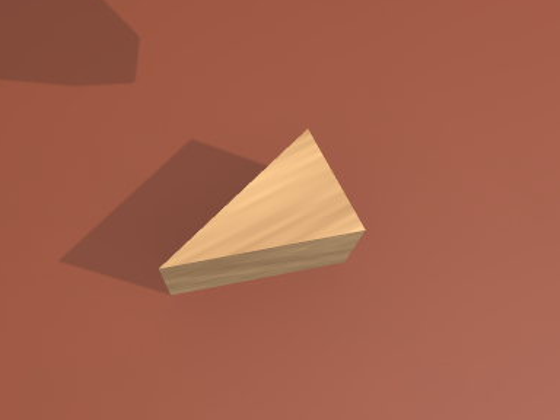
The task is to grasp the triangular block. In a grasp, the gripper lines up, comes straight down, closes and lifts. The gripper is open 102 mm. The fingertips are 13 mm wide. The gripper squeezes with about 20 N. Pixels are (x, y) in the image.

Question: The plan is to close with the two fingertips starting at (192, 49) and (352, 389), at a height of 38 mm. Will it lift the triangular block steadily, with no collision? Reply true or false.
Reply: true
